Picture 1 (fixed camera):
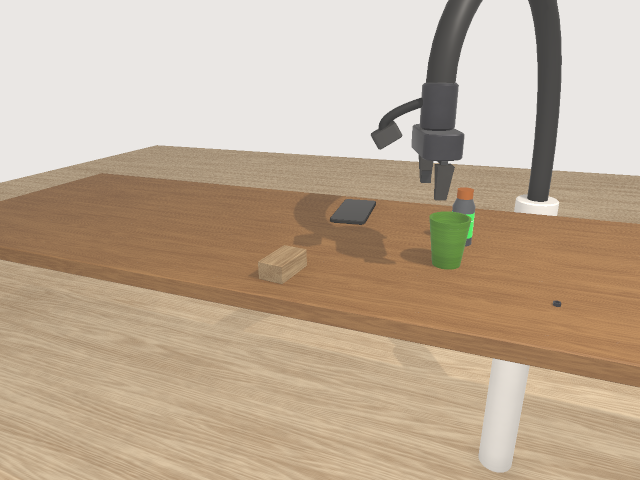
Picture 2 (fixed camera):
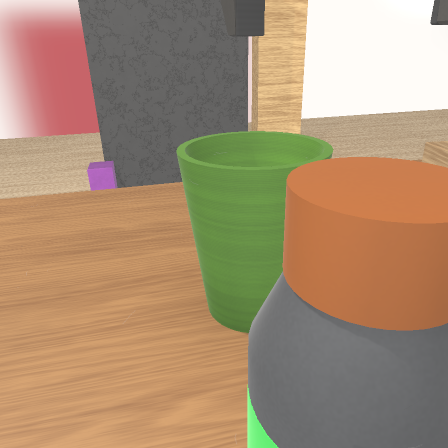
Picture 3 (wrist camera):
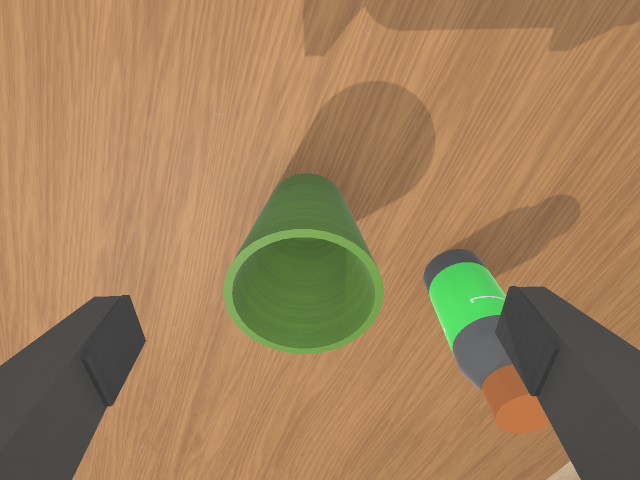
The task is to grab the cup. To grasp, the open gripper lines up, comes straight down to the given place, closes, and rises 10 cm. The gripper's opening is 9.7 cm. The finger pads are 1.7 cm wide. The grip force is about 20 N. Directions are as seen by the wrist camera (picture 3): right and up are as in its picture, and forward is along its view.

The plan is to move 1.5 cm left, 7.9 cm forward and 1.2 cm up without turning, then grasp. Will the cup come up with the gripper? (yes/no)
yes

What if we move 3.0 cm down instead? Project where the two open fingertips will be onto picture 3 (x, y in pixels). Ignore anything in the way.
[138, 430] and [500, 421]

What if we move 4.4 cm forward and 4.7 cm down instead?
[194, 416] and [445, 410]

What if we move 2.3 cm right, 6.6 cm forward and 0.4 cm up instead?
[261, 277] and [479, 272]
